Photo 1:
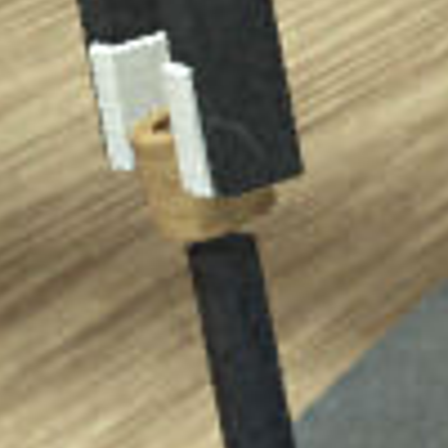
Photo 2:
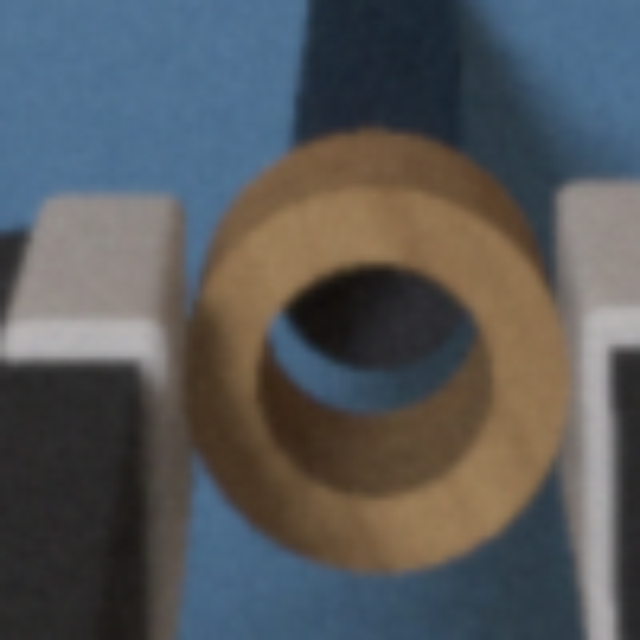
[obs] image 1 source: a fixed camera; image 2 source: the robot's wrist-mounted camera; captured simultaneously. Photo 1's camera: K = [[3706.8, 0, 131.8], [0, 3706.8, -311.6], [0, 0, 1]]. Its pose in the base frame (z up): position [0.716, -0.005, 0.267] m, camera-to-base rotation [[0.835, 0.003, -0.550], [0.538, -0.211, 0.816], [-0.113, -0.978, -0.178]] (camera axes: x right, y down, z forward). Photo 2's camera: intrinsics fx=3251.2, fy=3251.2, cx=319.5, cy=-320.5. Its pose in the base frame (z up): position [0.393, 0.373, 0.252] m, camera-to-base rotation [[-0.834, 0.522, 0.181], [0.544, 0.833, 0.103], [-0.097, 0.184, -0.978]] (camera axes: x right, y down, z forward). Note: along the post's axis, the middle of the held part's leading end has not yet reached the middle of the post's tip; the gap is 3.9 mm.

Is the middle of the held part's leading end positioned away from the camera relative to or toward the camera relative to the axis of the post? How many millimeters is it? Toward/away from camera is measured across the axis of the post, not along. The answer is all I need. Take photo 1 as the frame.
Away, 0.1 mm

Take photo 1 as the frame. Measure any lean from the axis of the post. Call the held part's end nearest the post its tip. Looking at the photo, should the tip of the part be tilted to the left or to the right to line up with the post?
To the left.

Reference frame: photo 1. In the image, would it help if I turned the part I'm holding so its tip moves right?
No
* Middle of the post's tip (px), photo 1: (221, 243)
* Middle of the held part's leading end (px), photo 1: (218, 217)
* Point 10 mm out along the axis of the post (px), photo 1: (208, 176)
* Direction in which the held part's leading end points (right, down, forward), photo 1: [0.29, 0.95, 0.16]
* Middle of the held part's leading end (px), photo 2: (373, 306)
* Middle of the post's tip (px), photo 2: (373, 276)
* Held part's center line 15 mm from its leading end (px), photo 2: (375, 379)
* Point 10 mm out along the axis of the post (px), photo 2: (371, 342)
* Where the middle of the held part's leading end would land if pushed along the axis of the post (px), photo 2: (373, 281)
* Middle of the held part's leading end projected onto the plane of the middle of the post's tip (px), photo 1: (223, 243)
